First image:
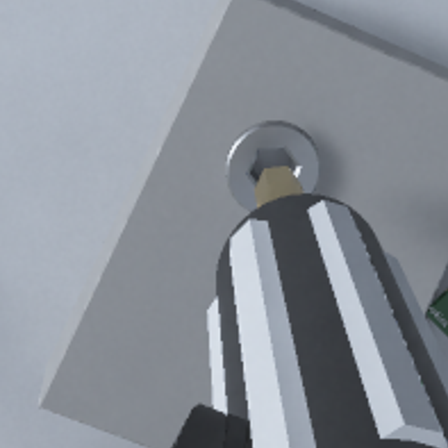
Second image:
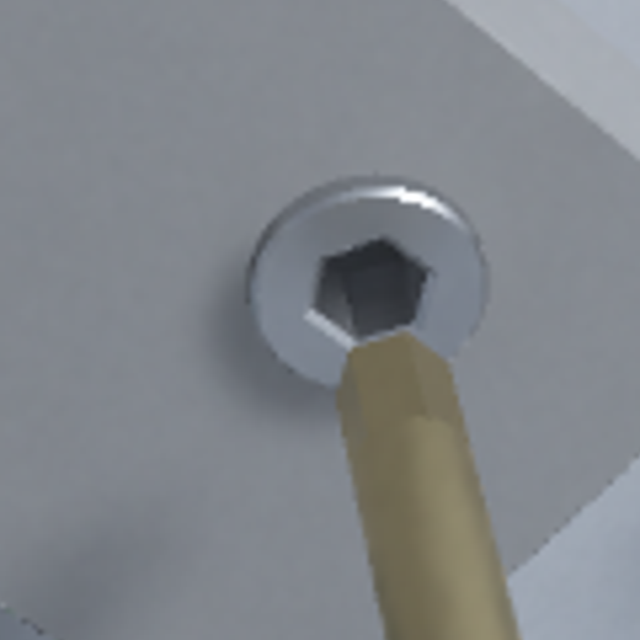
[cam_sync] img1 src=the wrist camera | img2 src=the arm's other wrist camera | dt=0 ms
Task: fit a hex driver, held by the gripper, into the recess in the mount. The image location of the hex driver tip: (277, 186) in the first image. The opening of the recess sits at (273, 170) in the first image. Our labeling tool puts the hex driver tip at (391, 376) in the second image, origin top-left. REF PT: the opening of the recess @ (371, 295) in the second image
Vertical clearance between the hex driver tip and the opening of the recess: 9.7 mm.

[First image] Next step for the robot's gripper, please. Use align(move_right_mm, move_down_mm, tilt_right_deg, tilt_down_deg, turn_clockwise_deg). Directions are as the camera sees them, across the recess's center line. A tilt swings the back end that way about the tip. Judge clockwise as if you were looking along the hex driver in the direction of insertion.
align(0.0, 0.0, 0, 0, 0)
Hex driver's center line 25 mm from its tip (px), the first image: (290, 234)
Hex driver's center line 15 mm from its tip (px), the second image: (424, 517)
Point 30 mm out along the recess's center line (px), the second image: (435, 571)
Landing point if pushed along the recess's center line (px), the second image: (371, 294)
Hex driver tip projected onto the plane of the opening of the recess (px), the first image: (273, 170)
